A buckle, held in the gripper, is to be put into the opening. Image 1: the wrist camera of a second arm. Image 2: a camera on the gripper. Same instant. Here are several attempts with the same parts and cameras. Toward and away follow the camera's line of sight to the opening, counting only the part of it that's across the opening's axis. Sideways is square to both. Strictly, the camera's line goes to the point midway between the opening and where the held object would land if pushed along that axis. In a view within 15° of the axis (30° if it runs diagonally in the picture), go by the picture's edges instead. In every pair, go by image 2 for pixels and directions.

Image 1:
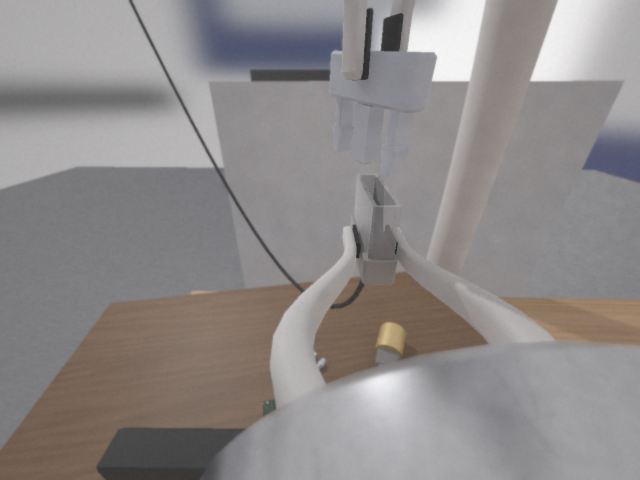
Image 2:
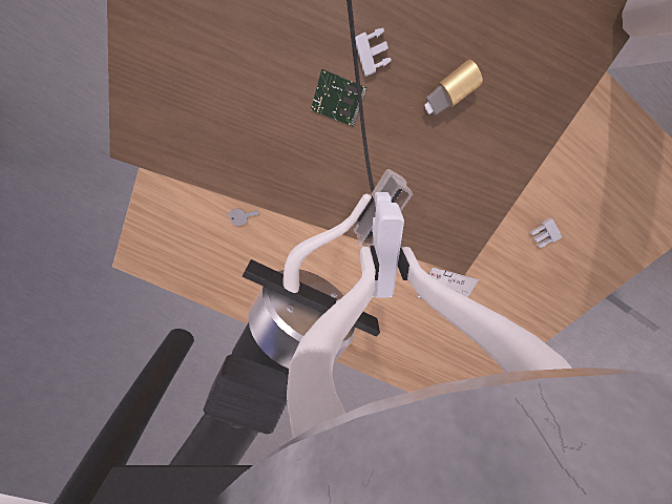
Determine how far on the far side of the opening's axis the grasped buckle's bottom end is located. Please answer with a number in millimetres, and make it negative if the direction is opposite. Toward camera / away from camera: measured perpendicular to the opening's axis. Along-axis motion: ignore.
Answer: -4.7

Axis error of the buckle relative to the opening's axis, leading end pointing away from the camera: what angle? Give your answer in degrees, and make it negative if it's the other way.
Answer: -5

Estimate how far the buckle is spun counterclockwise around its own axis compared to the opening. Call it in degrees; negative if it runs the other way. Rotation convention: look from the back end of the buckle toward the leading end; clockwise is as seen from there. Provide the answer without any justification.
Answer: 29

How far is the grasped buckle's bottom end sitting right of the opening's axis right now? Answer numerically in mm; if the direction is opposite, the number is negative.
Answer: -3.3

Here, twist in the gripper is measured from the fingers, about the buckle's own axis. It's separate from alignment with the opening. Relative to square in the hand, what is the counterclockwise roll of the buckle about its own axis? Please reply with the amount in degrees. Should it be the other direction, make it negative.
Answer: 1
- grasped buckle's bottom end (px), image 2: (378, 223)
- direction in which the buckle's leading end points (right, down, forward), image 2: [0.03, -0.56, 0.83]

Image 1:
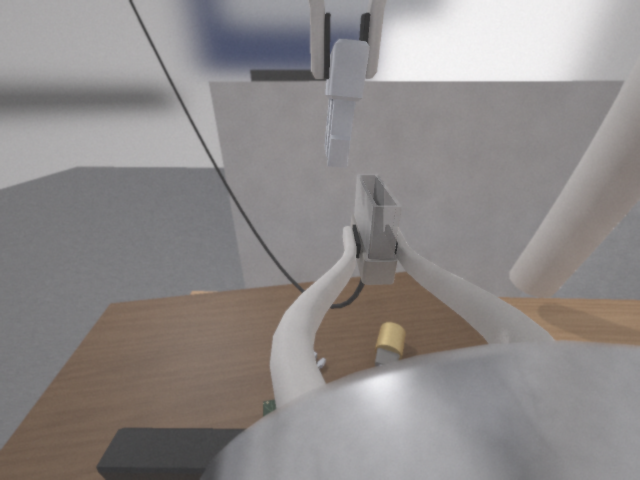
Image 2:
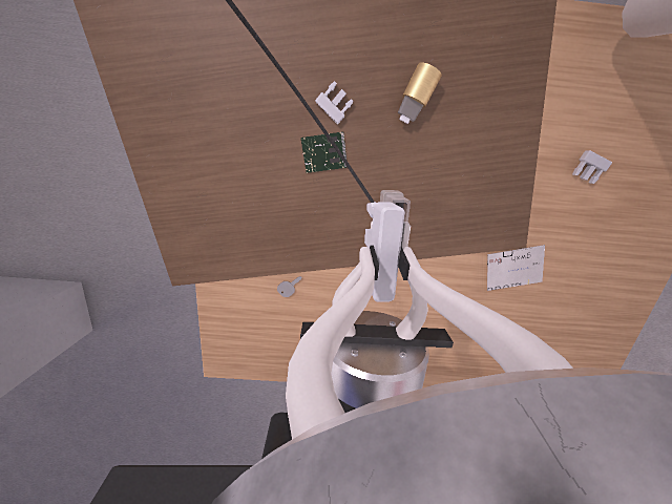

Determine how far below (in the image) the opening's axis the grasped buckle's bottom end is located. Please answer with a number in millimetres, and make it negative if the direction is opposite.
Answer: -3.7

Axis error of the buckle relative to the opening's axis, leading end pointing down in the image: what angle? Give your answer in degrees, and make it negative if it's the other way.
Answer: 0

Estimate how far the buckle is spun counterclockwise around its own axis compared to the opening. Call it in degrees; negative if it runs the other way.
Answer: 0

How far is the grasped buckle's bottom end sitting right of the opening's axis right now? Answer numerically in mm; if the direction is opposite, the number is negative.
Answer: -17.0

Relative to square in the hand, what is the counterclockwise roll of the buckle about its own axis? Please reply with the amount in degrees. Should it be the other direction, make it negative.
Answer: -2
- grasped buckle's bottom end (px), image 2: (371, 235)
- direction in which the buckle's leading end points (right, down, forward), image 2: [-0.10, -0.33, 0.94]

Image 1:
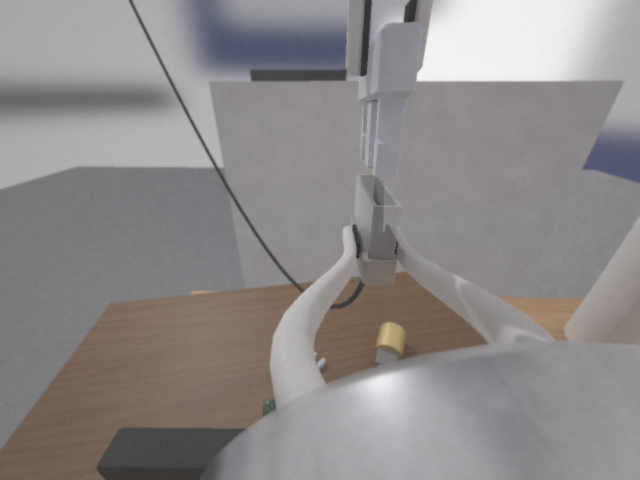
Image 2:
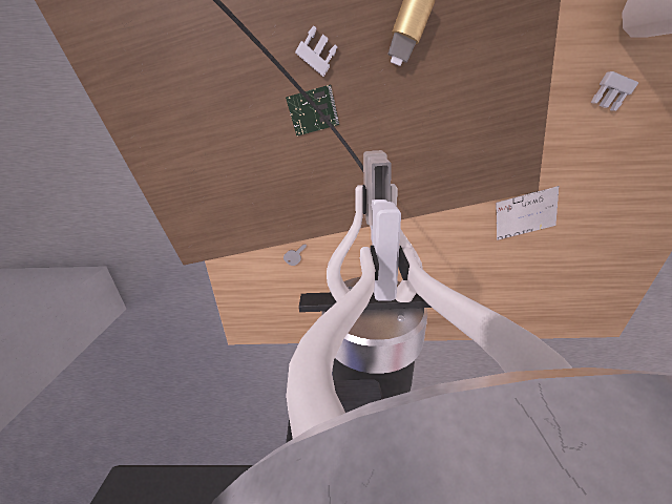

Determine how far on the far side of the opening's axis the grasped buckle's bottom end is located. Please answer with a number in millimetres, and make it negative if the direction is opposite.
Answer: 10.2

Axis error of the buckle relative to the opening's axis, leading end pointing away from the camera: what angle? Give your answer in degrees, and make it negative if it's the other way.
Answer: 4

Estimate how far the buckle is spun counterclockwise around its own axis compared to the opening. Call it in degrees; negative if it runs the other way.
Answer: -2

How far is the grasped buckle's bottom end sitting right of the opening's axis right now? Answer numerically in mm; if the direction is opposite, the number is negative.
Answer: -7.8

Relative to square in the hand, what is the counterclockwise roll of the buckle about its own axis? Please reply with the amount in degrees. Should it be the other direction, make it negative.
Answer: 3
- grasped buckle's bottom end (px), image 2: (377, 231)
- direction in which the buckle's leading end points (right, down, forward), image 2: [0.02, -0.40, 0.91]

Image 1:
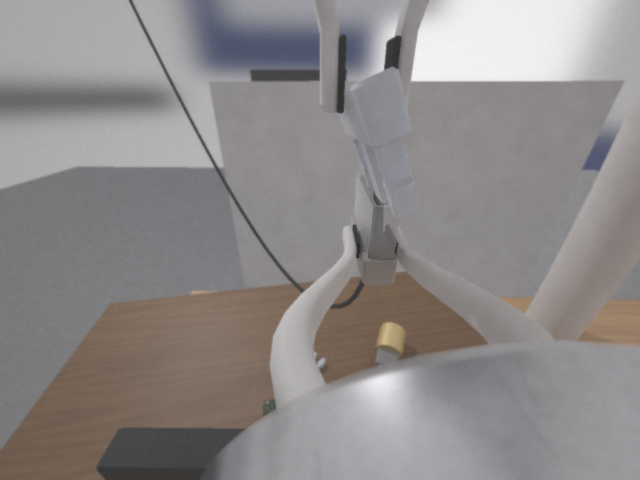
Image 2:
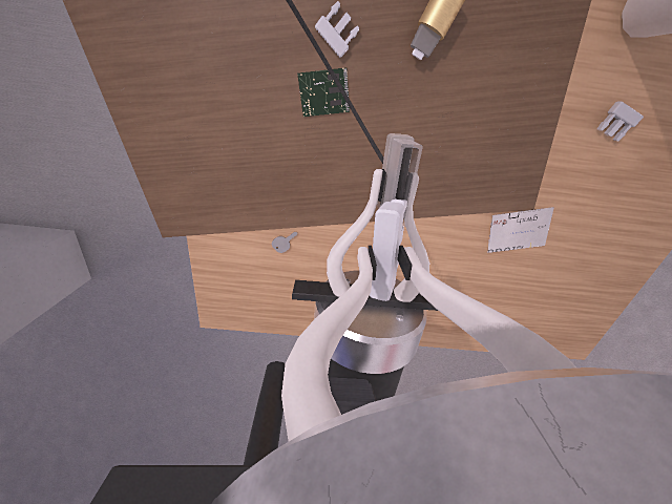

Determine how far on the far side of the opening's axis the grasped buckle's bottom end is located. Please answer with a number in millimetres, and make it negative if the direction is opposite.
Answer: 16.7

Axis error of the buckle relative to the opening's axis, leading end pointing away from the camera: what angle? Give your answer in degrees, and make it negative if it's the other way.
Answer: 15

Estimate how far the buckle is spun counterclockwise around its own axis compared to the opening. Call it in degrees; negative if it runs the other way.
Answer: 4

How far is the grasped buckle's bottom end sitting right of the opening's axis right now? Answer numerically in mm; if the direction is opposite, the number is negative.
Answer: -14.0

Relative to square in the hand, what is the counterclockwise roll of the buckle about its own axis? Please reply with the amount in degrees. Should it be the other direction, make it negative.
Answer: -1
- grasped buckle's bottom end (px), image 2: (396, 231)
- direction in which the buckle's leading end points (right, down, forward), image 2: [0.36, -0.39, 0.85]

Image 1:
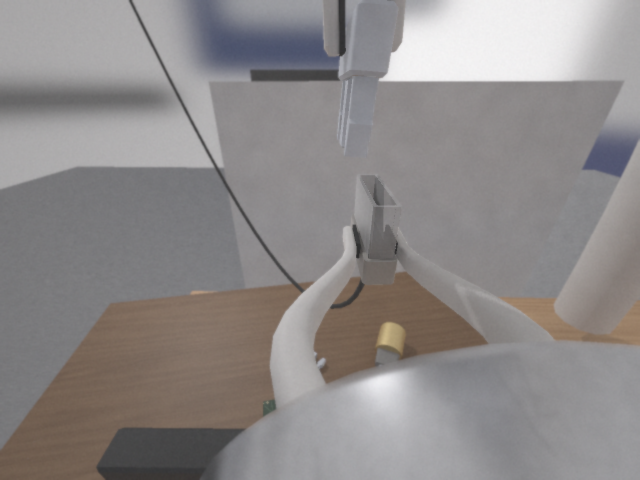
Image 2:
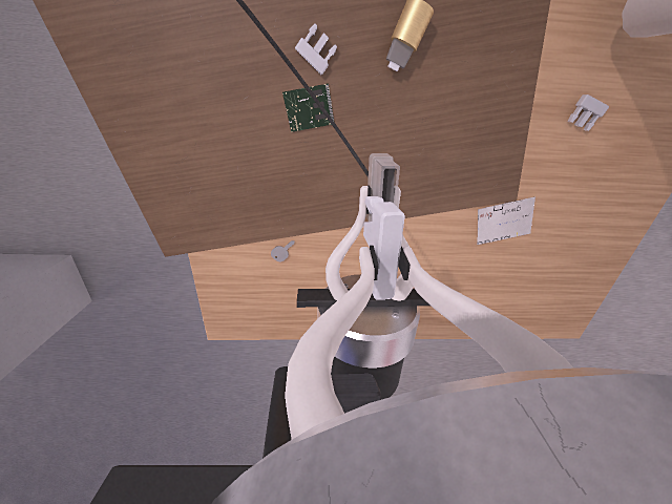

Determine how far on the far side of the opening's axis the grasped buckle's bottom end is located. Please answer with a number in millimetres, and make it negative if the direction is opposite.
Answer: 0.4

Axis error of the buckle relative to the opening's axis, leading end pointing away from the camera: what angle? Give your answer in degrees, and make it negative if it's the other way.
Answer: -2

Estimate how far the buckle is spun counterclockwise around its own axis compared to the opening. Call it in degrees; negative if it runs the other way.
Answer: 0

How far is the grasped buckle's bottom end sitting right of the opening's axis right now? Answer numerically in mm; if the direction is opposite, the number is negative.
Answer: -14.7

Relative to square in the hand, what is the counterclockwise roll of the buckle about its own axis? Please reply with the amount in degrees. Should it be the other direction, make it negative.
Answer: 0
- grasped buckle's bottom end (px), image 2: (369, 228)
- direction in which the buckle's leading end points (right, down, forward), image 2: [-0.13, -0.47, 0.87]

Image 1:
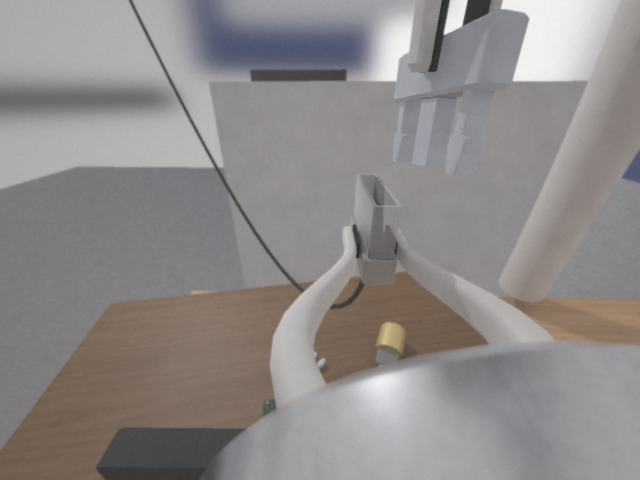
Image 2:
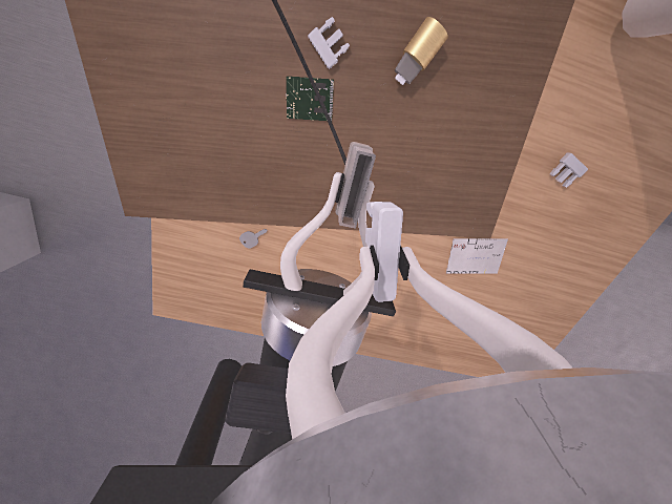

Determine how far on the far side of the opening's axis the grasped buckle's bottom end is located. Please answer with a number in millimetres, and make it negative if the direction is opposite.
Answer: 21.0

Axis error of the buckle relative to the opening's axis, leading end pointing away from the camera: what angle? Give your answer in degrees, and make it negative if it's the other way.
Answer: 4

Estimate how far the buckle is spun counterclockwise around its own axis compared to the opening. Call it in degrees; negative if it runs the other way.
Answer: 13

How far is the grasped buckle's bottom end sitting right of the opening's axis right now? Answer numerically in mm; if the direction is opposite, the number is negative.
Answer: 0.2

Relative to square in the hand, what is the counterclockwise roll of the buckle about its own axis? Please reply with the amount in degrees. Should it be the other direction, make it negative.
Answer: 0
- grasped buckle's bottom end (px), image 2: (371, 234)
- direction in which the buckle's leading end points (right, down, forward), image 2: [-0.09, -0.35, 0.93]
